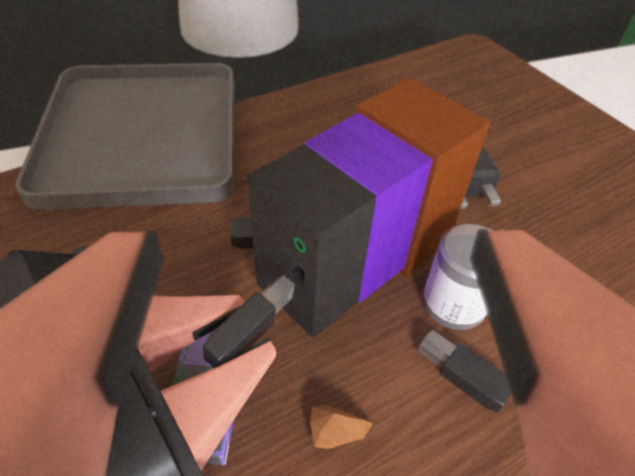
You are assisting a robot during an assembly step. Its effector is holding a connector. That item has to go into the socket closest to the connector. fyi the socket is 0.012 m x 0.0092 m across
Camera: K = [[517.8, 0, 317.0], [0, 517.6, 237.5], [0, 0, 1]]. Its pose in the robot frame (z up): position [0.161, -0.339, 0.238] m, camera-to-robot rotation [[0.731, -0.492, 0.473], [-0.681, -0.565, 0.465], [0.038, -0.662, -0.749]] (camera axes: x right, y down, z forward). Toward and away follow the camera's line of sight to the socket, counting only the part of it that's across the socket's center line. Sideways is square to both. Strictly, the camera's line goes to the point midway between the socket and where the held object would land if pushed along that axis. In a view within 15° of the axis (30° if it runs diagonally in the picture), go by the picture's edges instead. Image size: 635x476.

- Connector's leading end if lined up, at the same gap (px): (286, 283)
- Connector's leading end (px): (288, 286)
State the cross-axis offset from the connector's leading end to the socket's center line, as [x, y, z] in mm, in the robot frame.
[0.0, 1.2, 0.7]
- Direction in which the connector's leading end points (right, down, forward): [0.62, -0.57, 0.54]
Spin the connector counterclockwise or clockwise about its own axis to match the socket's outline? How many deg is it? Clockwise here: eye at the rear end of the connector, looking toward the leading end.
Counterclockwise, 7°
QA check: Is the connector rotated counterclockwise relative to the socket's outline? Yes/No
No
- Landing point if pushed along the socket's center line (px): (300, 277)
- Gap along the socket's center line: 7 mm
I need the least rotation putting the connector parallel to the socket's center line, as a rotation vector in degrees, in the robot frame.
[0, 0, -9]
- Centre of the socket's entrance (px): (299, 274)
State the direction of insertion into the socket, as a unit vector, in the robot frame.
[1.00, 0.00, 0.00]
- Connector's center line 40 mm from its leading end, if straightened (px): (214, 338)
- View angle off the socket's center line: 66°
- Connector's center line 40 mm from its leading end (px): (224, 347)
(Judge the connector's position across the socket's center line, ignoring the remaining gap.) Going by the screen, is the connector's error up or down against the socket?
The error is down on the screen.
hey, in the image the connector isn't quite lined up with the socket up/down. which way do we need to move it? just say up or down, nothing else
up
